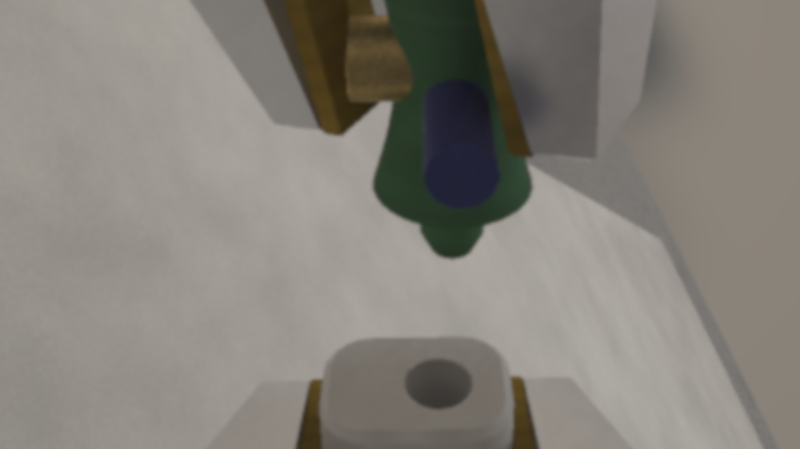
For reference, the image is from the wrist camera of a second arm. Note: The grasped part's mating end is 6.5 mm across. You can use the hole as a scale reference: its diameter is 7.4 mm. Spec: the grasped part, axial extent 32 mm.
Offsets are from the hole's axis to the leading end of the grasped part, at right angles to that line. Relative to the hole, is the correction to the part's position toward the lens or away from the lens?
Away from the lens
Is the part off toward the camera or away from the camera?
toward the camera
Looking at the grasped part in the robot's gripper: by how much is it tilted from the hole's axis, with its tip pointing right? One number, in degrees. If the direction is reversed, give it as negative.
0
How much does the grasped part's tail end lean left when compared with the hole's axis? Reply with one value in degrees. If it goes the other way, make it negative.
0
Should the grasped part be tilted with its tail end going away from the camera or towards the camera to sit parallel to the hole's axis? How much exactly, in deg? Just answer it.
0 degrees
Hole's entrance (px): x=438, y=382
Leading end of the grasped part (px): x=451, y=246
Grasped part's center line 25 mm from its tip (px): x=454, y=17
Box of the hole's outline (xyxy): [404, 358, 472, 407]
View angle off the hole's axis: 46 degrees
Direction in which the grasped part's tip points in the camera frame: [0.00, 0.92, 0.39]
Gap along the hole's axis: 18.6 mm
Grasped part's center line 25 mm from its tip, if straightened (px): x=454, y=17
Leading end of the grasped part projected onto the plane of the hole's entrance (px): x=450, y=388
